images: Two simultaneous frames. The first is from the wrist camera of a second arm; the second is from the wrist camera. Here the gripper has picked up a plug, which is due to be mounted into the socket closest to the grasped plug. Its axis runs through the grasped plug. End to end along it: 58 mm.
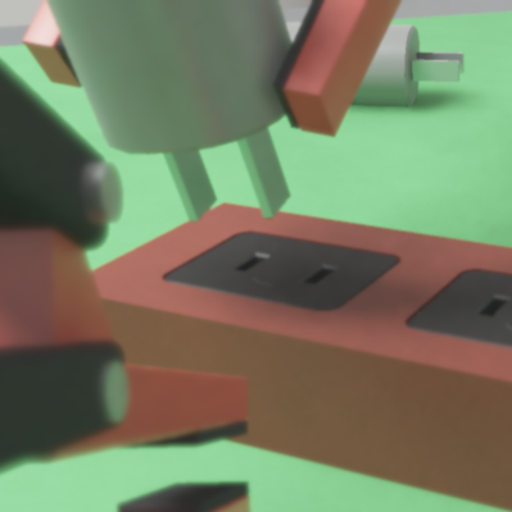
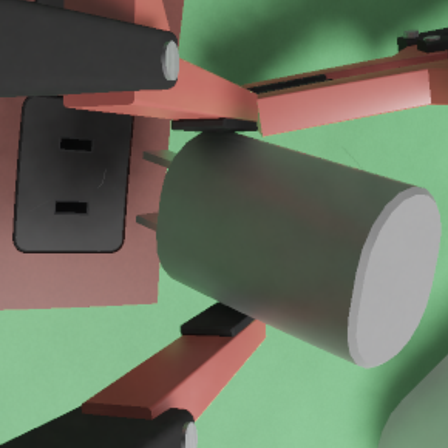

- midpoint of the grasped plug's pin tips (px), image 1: [240, 210]
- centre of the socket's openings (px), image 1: [284, 267]
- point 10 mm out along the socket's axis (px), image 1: [280, 208]
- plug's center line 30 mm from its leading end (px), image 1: [169, 13]
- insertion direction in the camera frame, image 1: [0.00, 0.90, 0.43]
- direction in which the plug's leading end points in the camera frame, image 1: [0.23, 0.81, 0.54]
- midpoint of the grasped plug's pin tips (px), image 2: [150, 185]
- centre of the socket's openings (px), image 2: [74, 176]
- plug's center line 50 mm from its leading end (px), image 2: [358, 265]
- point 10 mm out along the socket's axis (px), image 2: [94, 181]
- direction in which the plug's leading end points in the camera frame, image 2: [-0.83, -0.22, 0.51]
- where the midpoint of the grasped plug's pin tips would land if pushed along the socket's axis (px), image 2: [121, 178]
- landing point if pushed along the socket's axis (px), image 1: [246, 291]
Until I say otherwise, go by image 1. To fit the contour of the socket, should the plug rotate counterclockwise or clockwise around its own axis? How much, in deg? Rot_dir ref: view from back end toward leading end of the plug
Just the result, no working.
clockwise, 4.3 degrees
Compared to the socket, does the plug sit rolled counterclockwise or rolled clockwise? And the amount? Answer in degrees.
counterclockwise, 4.3 degrees
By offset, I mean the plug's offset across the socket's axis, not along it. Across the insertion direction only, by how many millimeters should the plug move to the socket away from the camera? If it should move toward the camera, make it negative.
+9 mm
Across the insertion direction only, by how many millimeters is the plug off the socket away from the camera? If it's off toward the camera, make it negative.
-9 mm
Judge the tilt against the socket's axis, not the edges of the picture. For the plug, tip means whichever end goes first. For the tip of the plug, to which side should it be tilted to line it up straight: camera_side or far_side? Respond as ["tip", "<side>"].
["tip", "camera_side"]
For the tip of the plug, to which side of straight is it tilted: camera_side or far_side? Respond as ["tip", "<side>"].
["tip", "far_side"]
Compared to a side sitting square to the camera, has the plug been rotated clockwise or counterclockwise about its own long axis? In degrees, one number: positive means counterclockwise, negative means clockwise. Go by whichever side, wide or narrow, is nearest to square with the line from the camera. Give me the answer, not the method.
-35.8
